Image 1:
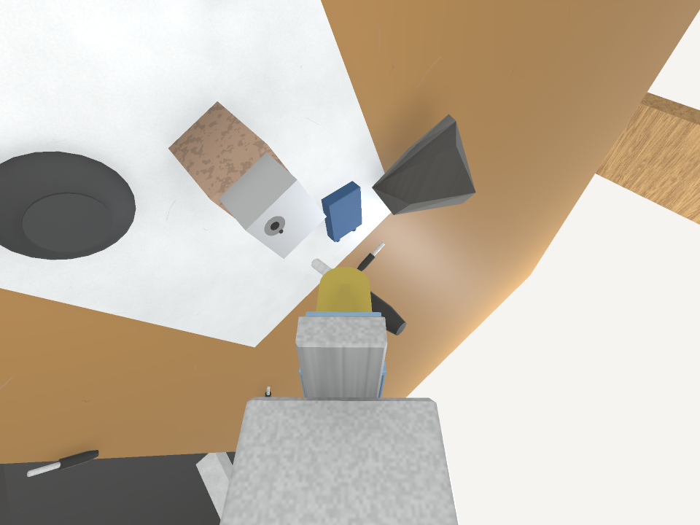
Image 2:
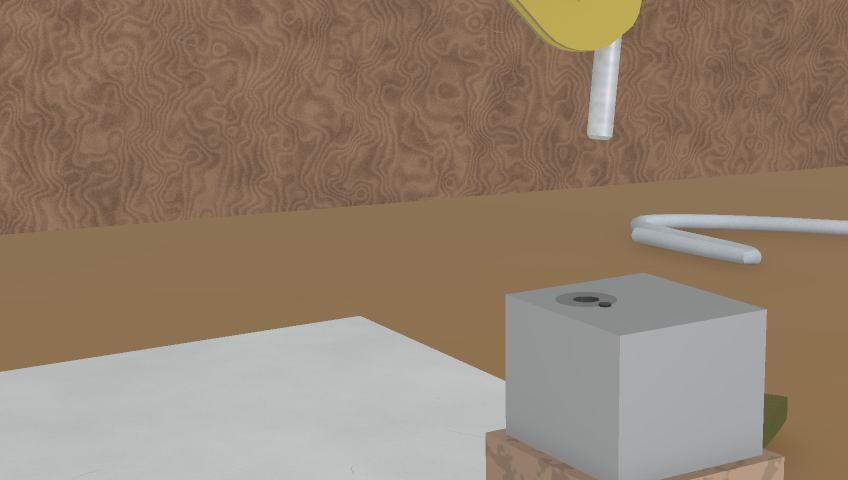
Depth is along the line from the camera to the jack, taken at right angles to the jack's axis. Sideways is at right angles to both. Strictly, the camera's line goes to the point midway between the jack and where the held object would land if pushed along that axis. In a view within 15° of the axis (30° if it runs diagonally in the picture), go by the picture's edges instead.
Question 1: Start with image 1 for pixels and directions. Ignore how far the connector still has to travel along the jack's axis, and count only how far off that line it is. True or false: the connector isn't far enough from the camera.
False

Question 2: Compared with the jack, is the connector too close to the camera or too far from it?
Too far

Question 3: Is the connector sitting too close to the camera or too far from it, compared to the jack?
Too far

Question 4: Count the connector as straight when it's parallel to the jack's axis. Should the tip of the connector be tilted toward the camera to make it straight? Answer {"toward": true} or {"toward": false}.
{"toward": true}

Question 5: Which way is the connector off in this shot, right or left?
It's off to the right.

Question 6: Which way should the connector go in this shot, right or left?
It should go left.

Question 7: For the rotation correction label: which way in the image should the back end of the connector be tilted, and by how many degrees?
Left, 7°
